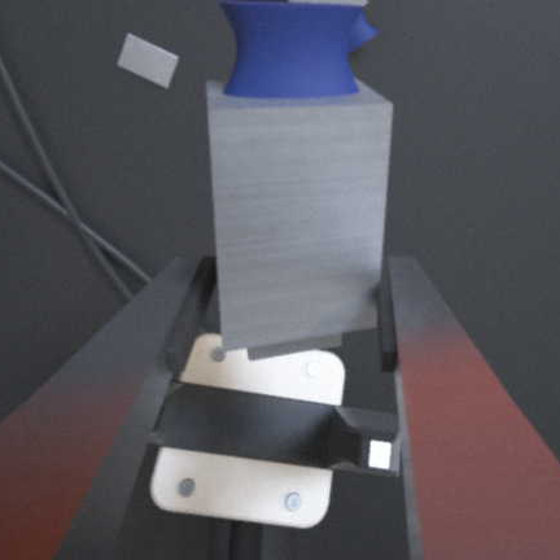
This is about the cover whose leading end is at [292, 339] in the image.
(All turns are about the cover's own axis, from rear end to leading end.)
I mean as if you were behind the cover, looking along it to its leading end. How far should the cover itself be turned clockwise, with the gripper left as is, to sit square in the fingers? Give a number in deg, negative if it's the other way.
+16

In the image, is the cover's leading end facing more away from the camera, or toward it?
Away

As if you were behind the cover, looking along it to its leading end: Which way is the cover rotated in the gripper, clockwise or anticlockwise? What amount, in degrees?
Anticlockwise, 16°

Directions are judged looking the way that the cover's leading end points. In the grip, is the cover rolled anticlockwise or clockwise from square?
Anticlockwise
